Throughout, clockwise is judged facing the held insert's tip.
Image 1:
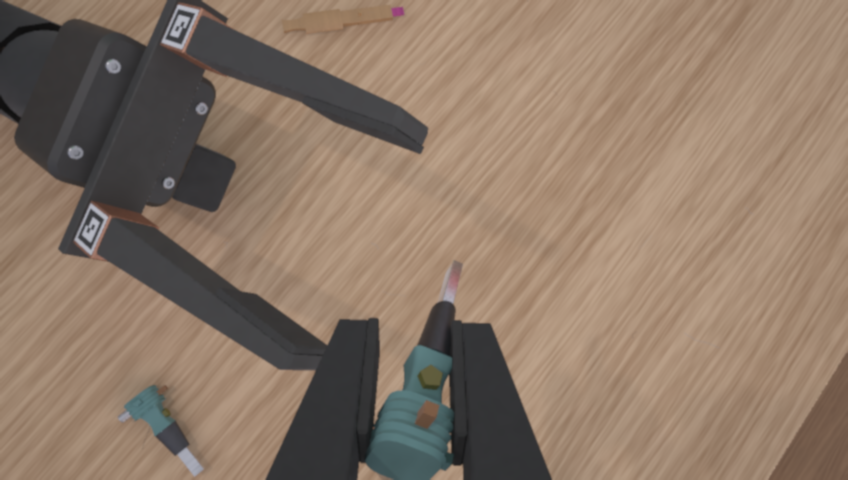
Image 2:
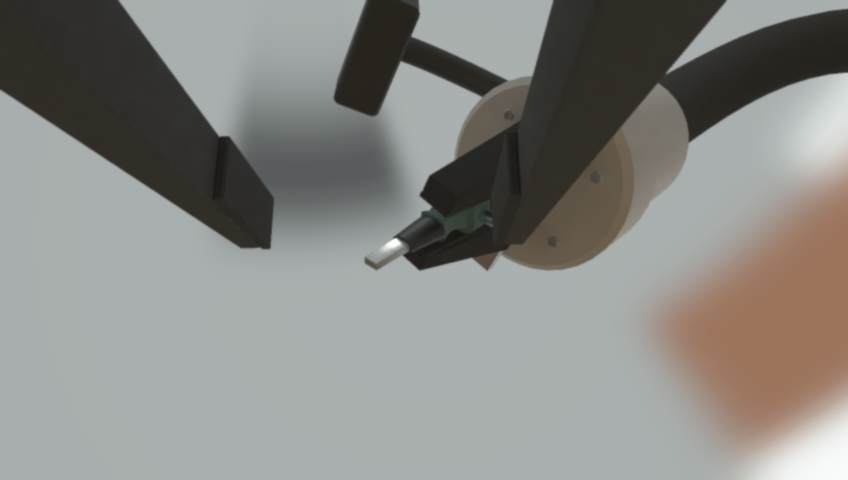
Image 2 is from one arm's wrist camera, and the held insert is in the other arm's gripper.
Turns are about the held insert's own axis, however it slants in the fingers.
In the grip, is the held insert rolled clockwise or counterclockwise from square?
counterclockwise
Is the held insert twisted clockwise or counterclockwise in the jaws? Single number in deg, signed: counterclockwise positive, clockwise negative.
17
